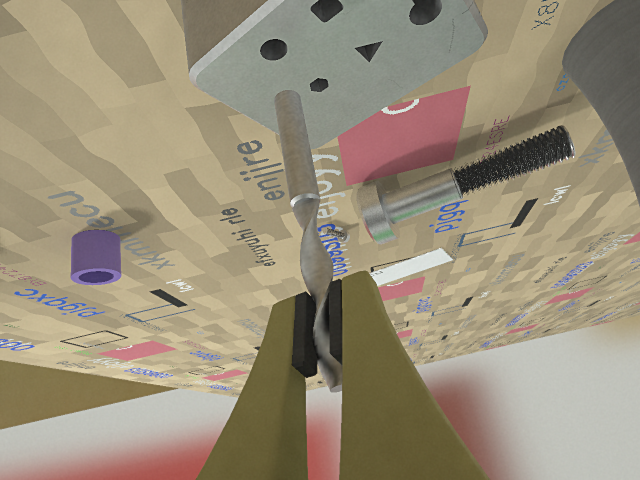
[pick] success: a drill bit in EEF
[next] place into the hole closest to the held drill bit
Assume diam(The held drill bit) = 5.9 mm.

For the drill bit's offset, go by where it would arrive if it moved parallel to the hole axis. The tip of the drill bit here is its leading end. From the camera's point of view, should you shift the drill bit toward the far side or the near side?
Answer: The near side
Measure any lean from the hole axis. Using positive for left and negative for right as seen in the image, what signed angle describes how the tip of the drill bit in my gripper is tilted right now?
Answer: -2°
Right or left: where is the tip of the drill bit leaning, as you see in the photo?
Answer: right
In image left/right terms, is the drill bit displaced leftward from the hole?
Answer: No
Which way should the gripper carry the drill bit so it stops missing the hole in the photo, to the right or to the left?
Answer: It should carry it to the left.
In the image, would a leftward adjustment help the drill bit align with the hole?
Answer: Yes
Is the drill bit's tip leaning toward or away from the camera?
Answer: It's leaning away from the camera.
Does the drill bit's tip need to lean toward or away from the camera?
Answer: It needs to lean toward the camera.
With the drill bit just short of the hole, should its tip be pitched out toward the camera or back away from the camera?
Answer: Out toward the camera
